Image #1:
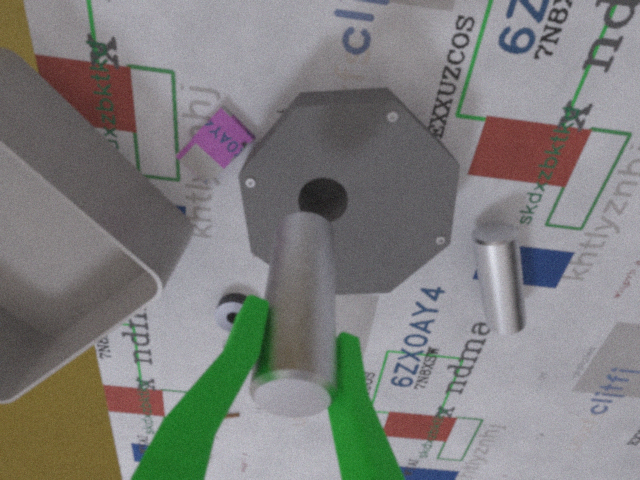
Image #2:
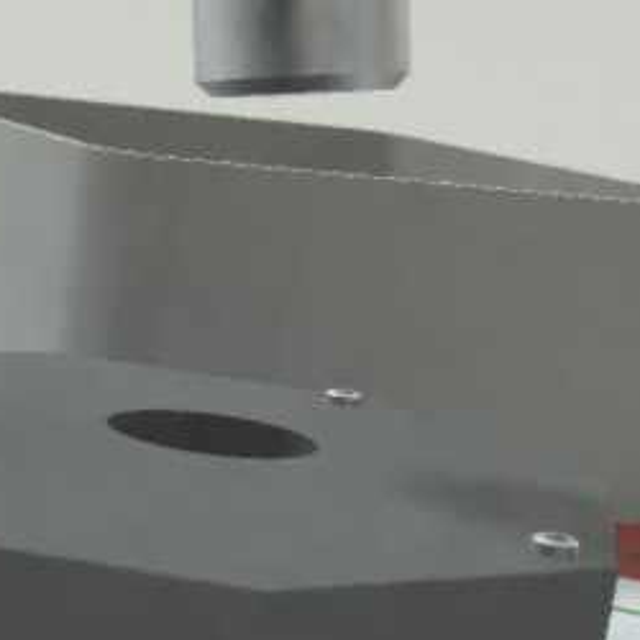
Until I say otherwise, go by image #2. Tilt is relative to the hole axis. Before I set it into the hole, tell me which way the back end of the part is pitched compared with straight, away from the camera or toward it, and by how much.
Away from the camera by 2°
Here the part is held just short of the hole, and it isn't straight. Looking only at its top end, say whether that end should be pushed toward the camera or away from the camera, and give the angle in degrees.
Toward the camera, 2°
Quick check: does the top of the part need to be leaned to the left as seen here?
No.
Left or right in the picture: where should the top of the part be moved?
Right
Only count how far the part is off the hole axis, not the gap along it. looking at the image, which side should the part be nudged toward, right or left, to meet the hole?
left
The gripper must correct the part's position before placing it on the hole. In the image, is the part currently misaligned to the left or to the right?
To the right
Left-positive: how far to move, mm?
6.0 mm
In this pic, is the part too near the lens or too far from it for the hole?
Too far
